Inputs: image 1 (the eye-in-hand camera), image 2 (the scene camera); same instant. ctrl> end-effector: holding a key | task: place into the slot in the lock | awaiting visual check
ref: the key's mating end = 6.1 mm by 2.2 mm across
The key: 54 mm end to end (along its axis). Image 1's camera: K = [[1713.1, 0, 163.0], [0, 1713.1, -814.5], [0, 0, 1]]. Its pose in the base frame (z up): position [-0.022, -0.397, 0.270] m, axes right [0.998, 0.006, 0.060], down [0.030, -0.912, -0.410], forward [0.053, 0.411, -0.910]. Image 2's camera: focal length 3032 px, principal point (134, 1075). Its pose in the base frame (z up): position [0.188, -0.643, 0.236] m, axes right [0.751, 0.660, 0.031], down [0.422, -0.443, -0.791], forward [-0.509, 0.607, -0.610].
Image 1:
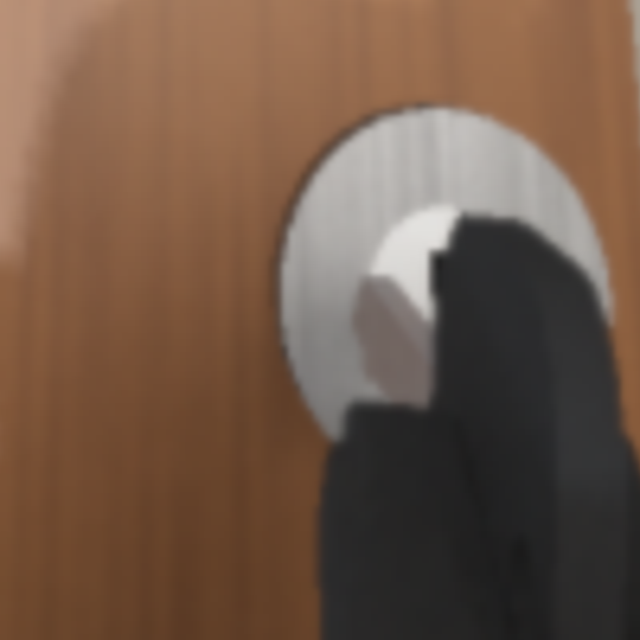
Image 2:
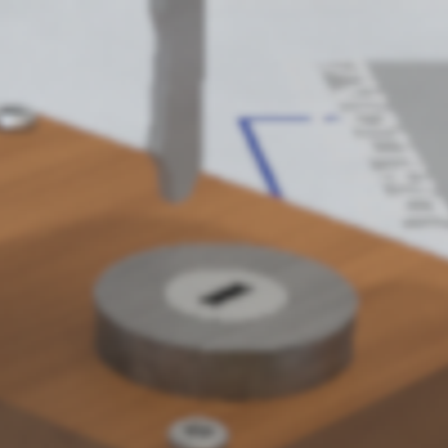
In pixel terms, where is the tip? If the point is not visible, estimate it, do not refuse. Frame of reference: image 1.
(368, 313)
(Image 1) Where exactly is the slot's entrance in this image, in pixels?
(446, 298)
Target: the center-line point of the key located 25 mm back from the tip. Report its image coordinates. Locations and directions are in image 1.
(443, 424)
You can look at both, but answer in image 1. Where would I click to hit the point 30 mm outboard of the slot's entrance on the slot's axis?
(548, 385)
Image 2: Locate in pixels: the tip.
(173, 198)
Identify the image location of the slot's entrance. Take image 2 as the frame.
(226, 294)
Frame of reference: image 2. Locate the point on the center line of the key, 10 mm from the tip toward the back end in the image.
(173, 100)
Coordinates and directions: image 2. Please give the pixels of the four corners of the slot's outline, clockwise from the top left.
(195, 300), (237, 281), (256, 289), (214, 308)
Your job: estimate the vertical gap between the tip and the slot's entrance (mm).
7.7
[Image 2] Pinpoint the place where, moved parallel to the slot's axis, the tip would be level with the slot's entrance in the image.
(170, 272)
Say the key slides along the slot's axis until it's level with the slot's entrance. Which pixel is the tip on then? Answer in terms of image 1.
(351, 294)
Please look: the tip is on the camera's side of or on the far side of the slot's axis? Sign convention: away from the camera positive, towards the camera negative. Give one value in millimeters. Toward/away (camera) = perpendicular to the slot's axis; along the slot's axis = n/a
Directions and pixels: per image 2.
4.9
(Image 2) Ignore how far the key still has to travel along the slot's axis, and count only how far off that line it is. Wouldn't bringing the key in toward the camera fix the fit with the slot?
Yes
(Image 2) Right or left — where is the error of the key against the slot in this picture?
Left
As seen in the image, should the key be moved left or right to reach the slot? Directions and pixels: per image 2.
Right
